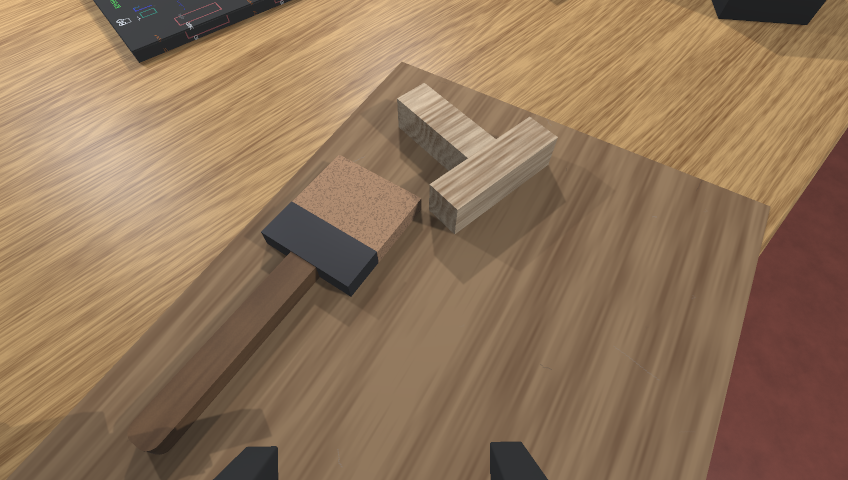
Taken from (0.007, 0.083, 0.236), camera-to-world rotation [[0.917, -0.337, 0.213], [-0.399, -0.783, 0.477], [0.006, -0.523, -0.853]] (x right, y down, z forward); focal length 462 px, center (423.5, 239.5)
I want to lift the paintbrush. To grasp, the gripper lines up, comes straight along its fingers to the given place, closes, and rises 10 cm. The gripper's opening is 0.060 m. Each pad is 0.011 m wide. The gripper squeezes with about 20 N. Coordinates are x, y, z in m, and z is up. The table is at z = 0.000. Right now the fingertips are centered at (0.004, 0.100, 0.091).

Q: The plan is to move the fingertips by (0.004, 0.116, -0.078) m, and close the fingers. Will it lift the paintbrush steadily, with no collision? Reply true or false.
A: false

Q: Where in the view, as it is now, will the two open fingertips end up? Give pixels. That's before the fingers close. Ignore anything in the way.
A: (270, 262) and (380, 260)
